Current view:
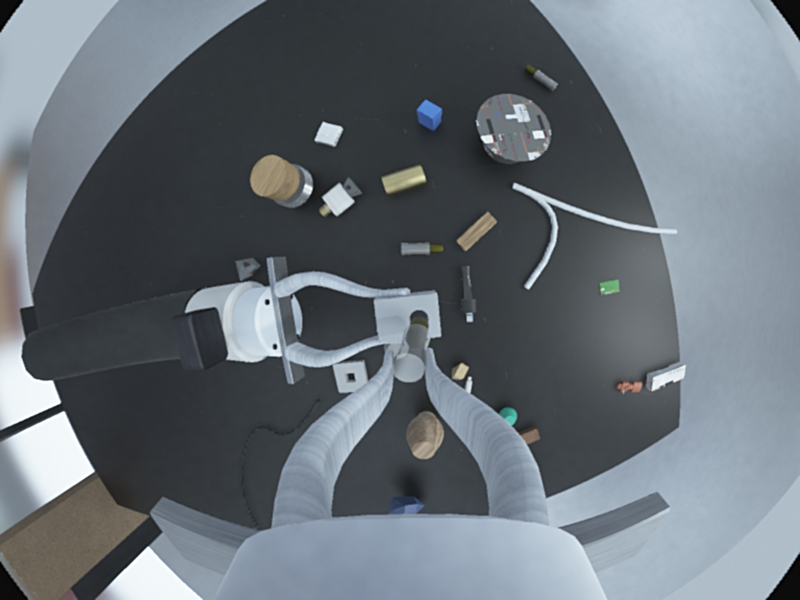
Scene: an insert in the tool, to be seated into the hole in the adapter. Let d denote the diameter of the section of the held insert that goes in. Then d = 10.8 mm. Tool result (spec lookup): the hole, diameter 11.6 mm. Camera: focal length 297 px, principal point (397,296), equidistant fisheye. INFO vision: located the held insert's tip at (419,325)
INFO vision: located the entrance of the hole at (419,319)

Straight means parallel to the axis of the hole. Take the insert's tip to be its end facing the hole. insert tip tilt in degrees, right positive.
7.9

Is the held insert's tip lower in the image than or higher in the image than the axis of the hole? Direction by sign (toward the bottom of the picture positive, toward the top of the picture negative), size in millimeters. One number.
2

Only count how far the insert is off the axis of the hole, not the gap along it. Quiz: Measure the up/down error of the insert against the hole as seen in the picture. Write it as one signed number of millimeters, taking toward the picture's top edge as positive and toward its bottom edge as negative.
-2 mm

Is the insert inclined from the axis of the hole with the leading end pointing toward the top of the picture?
yes

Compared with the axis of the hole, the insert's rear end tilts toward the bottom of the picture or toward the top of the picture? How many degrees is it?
10.2° down
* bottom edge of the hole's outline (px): (418,328)
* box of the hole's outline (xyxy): [409, 309, 428, 328]
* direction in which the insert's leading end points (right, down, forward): [0.17, -0.29, 0.94]
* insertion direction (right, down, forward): [0.03, -0.12, 0.99]
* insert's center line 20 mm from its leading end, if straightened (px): (421,333)
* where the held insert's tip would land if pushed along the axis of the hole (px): (418,322)
